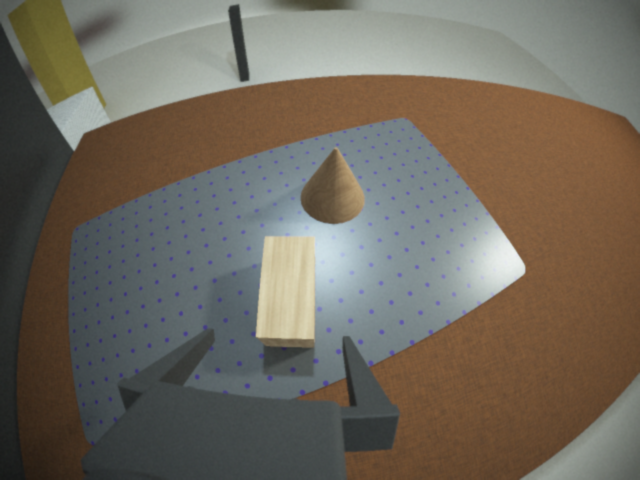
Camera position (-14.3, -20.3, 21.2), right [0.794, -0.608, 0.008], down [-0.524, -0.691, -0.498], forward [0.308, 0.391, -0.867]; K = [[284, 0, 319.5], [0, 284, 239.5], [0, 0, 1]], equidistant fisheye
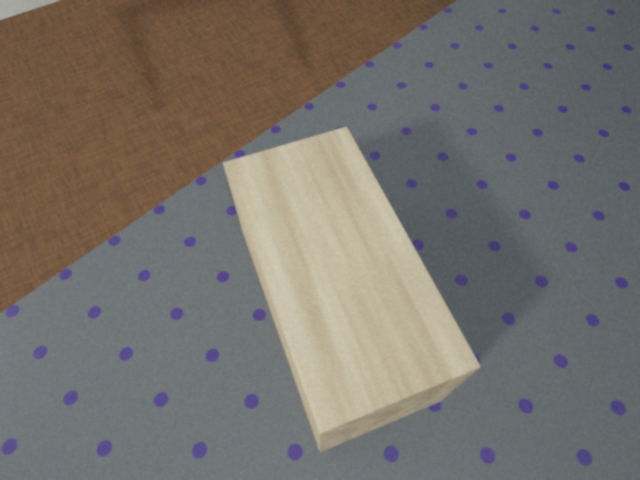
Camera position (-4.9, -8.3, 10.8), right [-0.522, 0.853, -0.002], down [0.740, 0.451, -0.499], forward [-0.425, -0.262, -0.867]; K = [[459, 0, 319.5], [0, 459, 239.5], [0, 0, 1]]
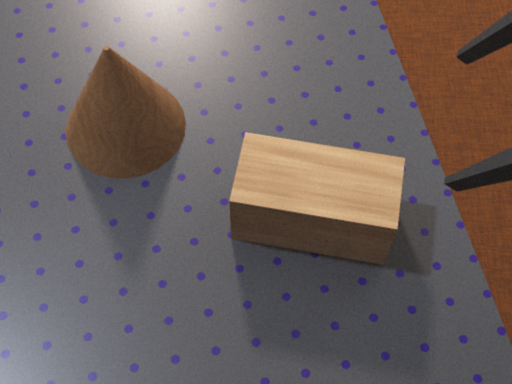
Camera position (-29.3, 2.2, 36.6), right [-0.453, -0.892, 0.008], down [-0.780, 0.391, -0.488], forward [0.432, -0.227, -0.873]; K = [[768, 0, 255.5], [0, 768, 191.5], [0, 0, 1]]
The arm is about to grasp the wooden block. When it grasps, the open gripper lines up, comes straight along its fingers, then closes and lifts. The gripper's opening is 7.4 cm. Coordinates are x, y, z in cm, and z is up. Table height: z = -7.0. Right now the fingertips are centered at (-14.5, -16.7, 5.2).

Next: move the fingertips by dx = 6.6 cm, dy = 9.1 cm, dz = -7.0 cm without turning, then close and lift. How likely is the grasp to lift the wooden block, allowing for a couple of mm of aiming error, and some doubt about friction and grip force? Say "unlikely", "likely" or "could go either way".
could go either way

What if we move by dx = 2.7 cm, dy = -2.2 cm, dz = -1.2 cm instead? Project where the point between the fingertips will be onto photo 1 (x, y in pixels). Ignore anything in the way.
(338, 345)

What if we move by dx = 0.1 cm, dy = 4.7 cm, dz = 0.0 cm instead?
(235, 277)

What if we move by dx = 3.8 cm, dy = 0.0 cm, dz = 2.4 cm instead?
(331, 287)

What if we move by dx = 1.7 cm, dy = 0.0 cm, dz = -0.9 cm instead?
(302, 325)
